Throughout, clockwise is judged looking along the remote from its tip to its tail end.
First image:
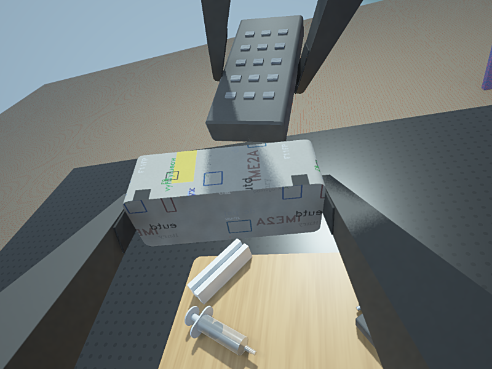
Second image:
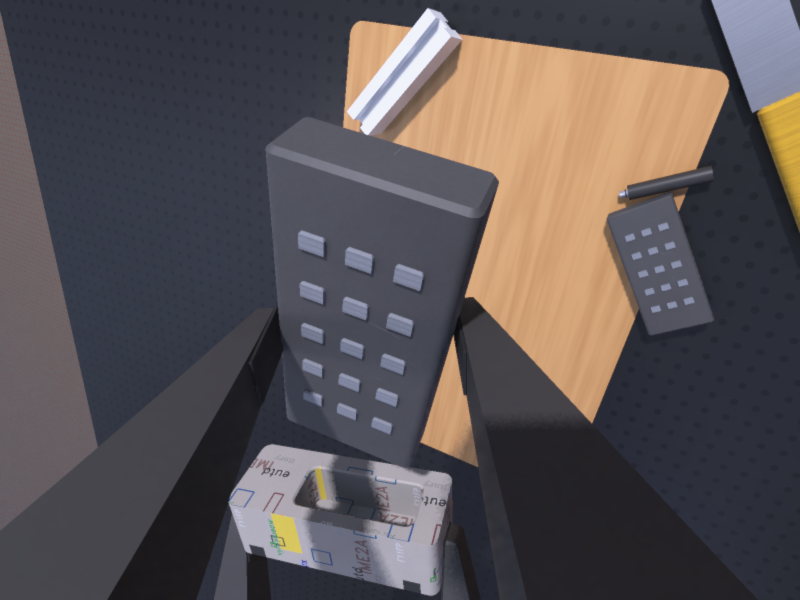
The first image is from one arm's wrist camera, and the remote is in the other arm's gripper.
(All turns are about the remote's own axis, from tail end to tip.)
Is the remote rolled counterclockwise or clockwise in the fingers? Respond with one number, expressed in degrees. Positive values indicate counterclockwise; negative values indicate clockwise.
+22
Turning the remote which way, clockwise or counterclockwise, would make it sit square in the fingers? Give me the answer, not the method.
clockwise
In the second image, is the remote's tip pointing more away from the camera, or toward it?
away
